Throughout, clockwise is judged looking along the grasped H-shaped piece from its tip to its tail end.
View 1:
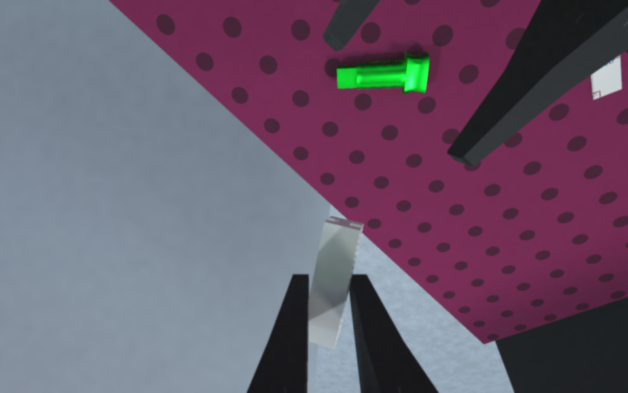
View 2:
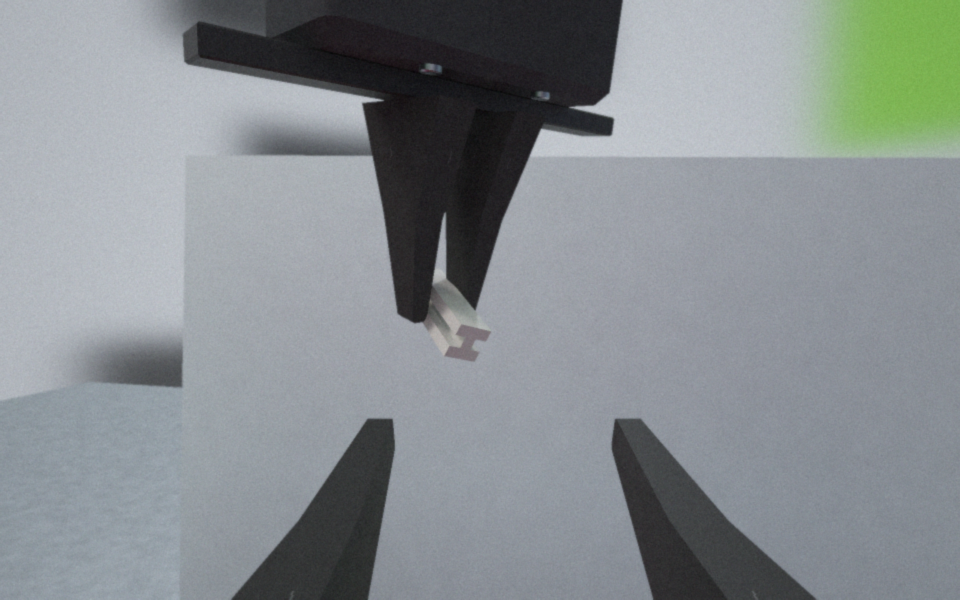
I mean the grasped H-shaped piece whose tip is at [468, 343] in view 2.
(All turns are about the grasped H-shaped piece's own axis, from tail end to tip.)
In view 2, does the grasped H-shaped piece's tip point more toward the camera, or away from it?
Toward

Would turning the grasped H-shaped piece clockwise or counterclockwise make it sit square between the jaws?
Counterclockwise

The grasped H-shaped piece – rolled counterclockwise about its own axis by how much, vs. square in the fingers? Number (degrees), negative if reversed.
-14
